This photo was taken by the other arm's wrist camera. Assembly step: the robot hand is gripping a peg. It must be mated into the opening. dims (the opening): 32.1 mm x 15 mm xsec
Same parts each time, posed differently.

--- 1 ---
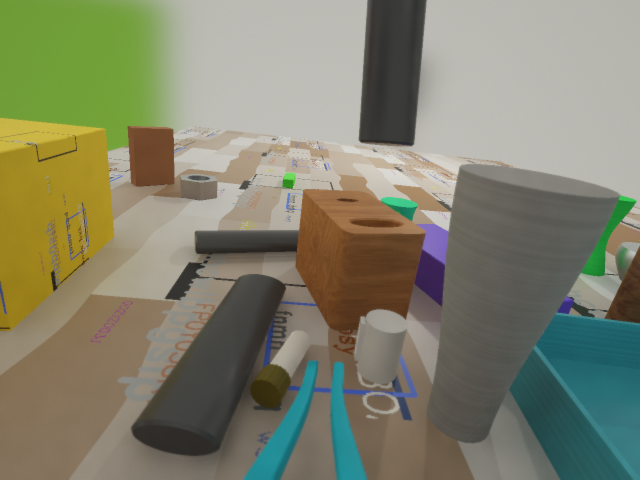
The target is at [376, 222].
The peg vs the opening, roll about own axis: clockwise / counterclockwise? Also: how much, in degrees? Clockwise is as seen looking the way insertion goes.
0 degrees
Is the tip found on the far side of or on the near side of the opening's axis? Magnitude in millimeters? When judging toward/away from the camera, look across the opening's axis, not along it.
Near side, 1 mm
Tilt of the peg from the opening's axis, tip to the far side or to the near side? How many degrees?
Near side, 10 degrees
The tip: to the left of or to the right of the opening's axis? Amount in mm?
Left, 2 mm
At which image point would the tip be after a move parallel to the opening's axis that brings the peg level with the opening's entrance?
[373, 222]

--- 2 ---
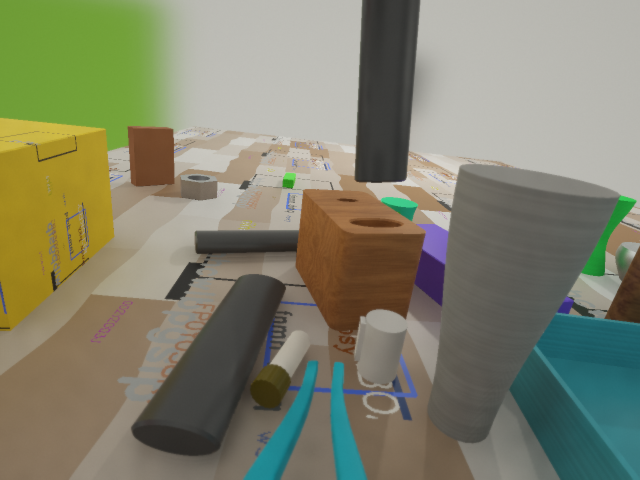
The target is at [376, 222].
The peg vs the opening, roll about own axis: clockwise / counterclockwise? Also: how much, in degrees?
Counterclockwise, 3 degrees
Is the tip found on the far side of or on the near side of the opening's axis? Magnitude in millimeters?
Far side, 2 mm
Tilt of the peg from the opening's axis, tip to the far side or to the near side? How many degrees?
Near side, 5 degrees
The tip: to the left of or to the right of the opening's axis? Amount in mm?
Left, 2 mm
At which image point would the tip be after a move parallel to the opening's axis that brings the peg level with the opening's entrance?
[373, 220]

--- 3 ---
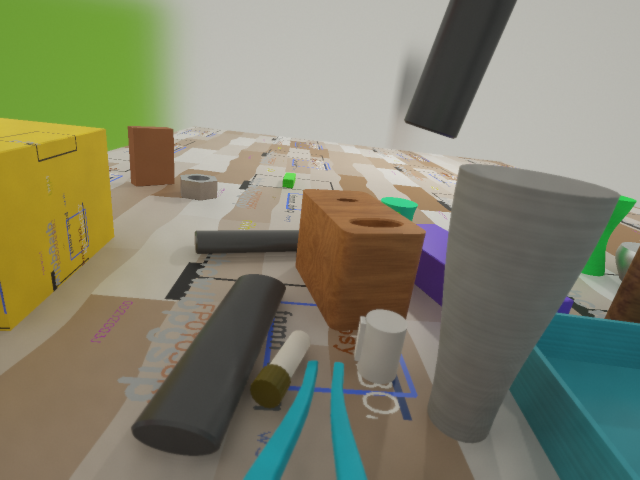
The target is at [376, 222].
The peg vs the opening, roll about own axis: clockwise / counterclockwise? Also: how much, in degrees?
Clockwise, 3 degrees
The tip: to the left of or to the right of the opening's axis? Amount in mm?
Right, 19 mm
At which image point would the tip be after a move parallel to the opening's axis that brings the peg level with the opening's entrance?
[409, 227]

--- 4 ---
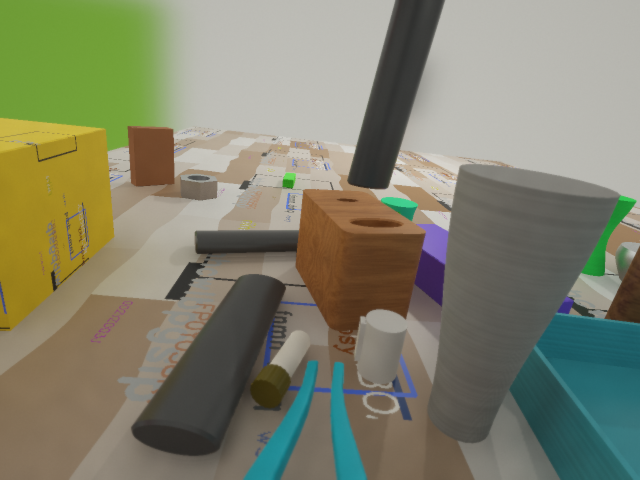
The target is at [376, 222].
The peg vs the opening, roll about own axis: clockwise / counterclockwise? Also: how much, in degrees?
Counterclockwise, 23 degrees
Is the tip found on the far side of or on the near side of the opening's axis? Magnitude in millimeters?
Far side, 3 mm
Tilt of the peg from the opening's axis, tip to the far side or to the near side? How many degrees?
Near side, 3 degrees
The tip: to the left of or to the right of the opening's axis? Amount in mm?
Left, 8 mm
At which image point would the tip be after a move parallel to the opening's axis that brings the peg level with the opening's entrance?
[362, 218]

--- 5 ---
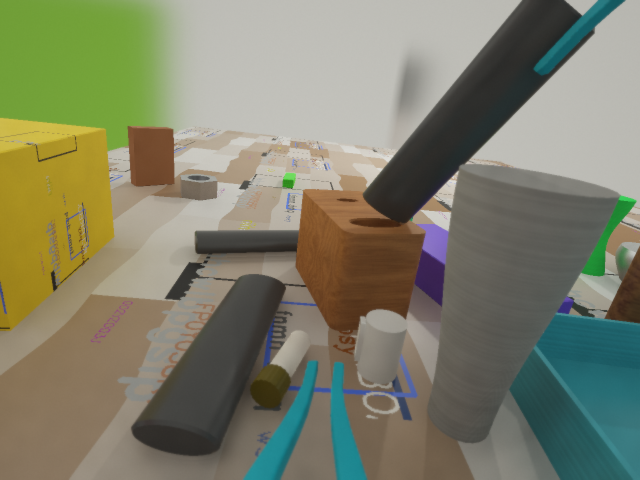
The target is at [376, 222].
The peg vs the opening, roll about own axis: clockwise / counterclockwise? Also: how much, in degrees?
Clockwise, 20 degrees
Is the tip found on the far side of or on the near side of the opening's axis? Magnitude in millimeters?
Far side, 7 mm
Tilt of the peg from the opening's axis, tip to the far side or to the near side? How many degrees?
Far side, 17 degrees
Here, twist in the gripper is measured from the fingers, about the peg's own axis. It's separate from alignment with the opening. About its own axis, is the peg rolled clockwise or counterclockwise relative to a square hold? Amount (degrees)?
Clockwise, 25 degrees
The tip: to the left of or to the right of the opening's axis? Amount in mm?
Right, 3 mm
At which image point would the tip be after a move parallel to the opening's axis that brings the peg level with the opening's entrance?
[382, 220]
